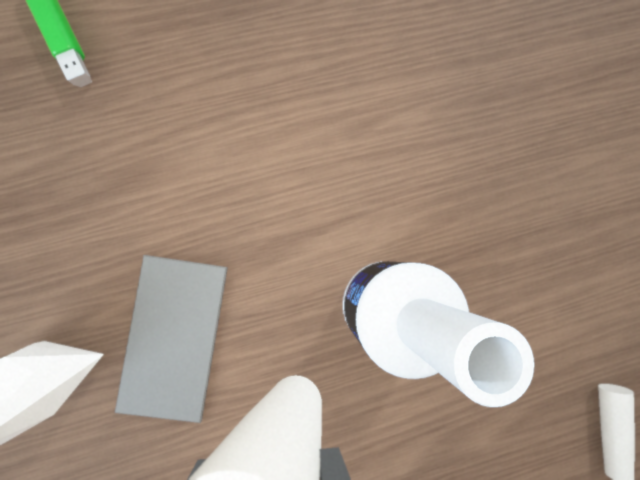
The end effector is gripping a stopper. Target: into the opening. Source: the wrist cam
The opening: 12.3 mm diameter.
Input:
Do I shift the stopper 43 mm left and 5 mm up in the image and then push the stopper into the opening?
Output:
No. That move goes the wrong way. Swing the stopper's tail end 7 degrees right and 8 degrees down in the image, pivoting on its tip. Move the stopper 43 mm right and 5 mm up in the image. Then slide it straight in.
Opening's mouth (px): (495, 365)
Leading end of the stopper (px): (295, 403)
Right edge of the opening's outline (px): (522, 364)
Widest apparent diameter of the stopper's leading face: 56 px
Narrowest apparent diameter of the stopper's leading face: 52 px
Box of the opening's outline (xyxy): [468, 336, 522, 394]
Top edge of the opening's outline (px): (494, 336)
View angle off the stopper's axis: 17 degrees
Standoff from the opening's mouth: 4 mm
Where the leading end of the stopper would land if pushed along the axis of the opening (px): (295, 394)
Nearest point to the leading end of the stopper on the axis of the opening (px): (507, 371)
